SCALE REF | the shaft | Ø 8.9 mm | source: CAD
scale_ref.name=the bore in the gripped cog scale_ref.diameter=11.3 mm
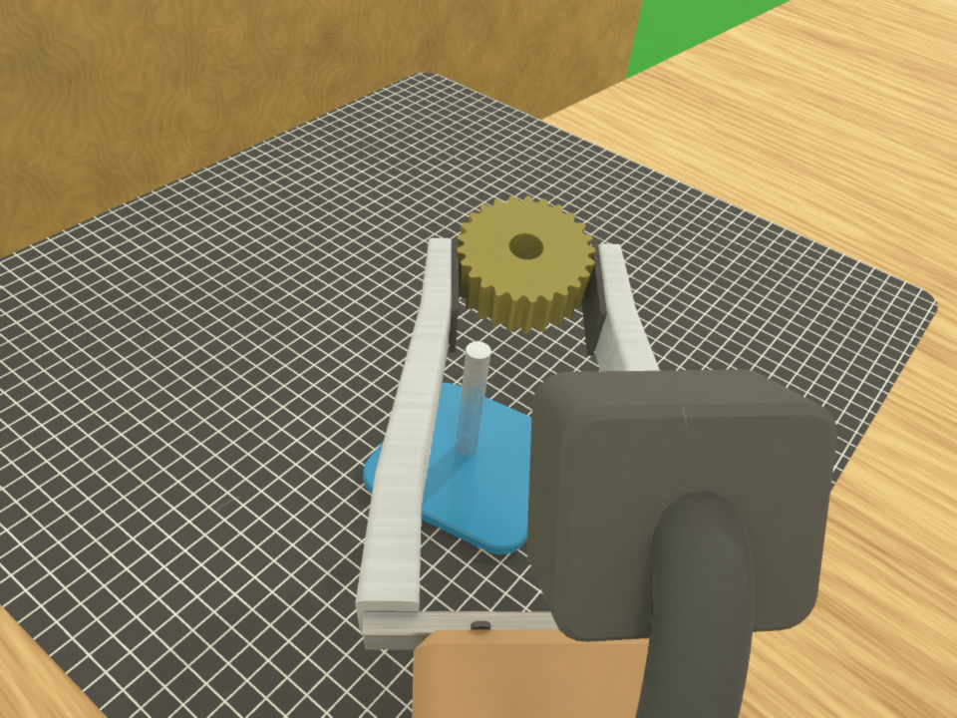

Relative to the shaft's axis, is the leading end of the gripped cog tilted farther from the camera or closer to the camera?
Farther
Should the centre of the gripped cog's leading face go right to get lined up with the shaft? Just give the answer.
No
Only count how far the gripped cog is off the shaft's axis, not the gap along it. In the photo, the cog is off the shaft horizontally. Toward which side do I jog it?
The left side
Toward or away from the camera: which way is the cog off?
Away from the camera
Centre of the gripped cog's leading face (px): [520, 279]
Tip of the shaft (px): [478, 350]
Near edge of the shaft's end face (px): [477, 358]
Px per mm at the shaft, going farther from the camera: 1.9
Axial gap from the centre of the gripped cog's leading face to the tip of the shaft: 27.8 mm
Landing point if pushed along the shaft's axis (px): [510, 339]
